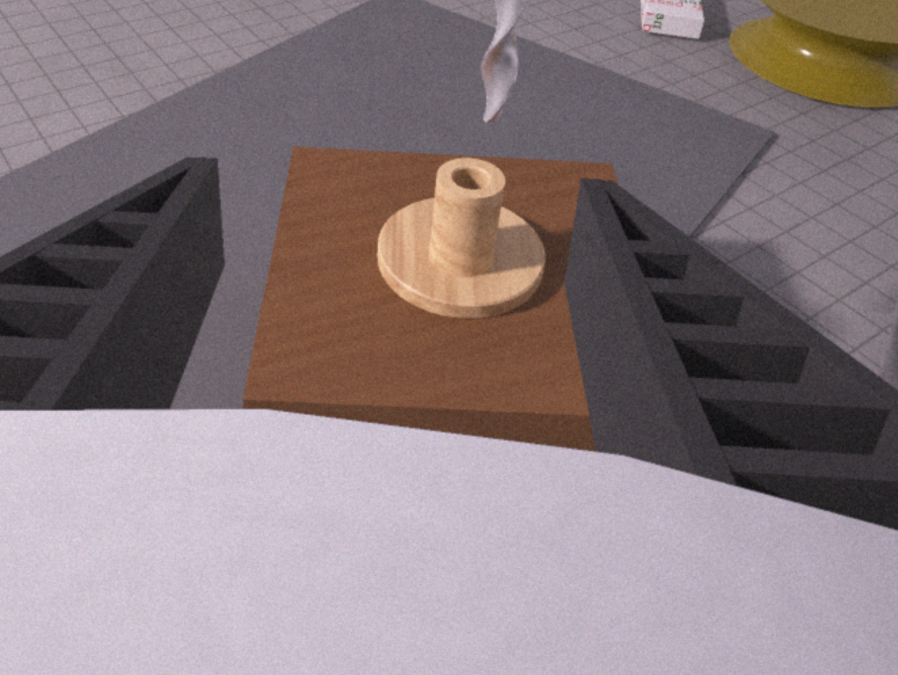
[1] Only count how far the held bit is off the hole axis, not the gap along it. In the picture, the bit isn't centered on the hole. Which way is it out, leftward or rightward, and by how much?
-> Rightward, 3.3 mm
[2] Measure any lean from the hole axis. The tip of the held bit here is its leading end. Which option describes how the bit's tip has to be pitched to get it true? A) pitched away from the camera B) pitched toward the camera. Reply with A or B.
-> B
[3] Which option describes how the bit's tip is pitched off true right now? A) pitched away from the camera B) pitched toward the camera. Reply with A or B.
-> A
